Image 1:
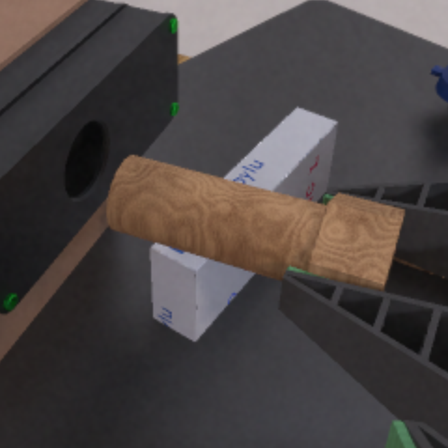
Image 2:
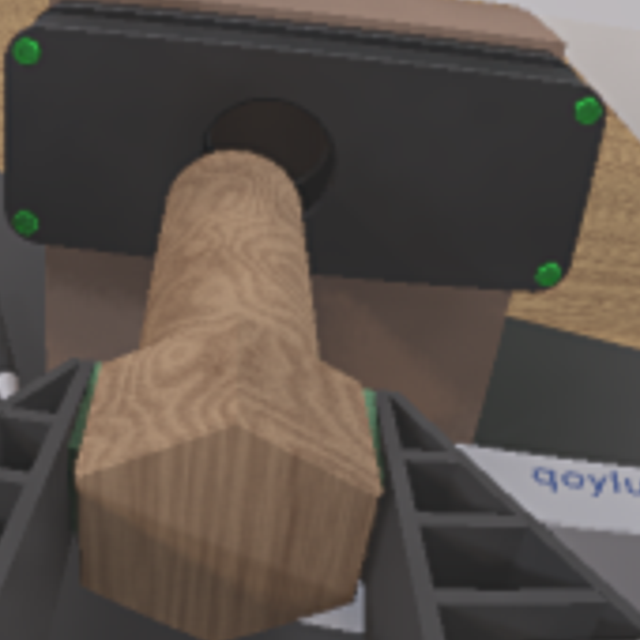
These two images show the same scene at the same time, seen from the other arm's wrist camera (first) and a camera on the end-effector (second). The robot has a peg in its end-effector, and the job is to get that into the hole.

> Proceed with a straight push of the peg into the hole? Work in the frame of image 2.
Not yet. Tilt the peg's rear end 3° to the left, pivoting on its leading end. Shift the peg 5.7 mm to the right and 3.9 mm toward the viewer. Then guide it straight in.
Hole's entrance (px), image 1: [88, 160]
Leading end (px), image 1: [124, 192]
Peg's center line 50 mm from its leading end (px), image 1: [265, 232]
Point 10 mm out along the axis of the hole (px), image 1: [112, 168]
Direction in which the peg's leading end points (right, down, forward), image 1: [-0.91, -0.25, 0.34]
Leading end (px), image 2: [233, 213]
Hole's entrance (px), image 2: [266, 165]
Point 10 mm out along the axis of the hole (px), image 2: [265, 183]
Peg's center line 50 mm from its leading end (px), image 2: [228, 357]
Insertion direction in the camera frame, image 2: [0.02, -0.34, 0.94]
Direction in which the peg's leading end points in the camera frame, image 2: [-0.03, -0.34, 0.94]
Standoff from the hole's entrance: 17.7 mm
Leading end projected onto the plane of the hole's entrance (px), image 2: [238, 178]
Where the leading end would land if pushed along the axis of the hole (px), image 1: [80, 178]
